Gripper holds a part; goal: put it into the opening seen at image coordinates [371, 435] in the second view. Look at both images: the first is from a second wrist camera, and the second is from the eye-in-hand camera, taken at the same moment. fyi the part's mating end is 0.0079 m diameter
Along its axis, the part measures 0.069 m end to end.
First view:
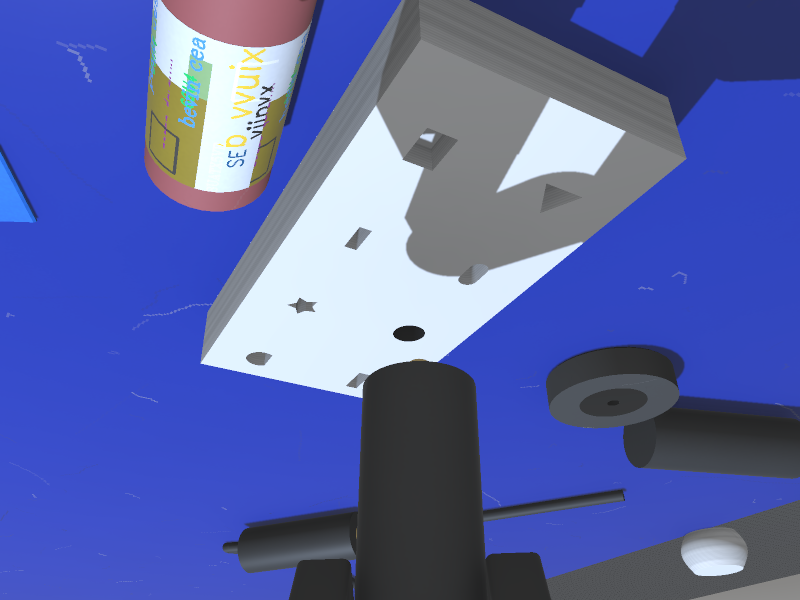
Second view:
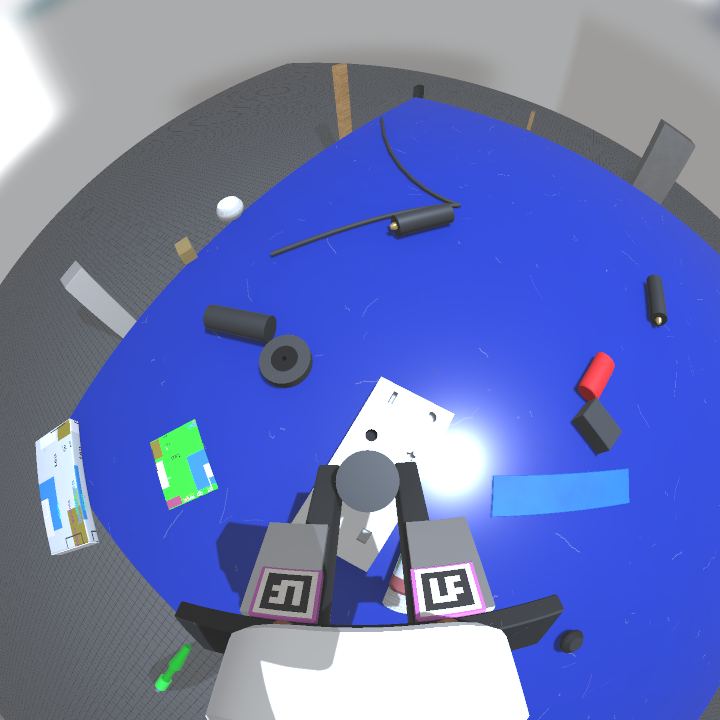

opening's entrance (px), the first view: (409, 333)
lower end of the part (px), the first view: (419, 364)
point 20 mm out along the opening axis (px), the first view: (411, 404)
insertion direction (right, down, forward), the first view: [-0.02, -0.84, 0.54]
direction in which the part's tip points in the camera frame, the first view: [0.01, -0.82, 0.57]
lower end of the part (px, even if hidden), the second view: (367, 482)
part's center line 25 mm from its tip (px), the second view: (367, 482)
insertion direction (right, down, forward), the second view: [0.05, 0.42, 0.91]
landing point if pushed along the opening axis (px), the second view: (368, 484)
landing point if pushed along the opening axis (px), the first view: (415, 258)

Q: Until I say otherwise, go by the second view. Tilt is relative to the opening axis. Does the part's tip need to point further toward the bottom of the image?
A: Yes

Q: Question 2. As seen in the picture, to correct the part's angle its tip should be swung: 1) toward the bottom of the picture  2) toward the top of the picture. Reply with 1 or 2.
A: 1

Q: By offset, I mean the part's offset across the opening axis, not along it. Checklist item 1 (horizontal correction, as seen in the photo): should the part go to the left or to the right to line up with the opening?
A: Right

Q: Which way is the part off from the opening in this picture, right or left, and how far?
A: Left, 1.9 mm

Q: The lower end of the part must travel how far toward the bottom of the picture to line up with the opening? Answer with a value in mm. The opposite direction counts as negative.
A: -33.0

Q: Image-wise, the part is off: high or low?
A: Low

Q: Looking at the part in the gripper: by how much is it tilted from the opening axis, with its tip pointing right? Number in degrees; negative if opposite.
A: -1
